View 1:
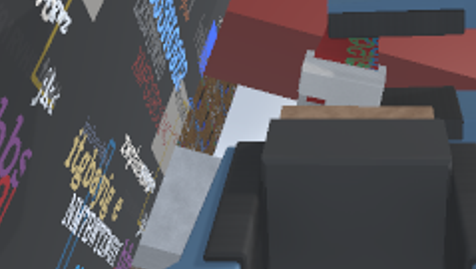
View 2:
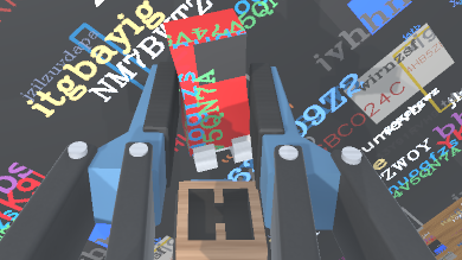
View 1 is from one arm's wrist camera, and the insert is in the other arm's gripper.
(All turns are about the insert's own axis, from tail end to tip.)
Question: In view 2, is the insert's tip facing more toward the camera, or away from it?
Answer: Away
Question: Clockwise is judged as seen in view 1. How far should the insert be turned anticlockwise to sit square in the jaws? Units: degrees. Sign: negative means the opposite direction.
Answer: 13
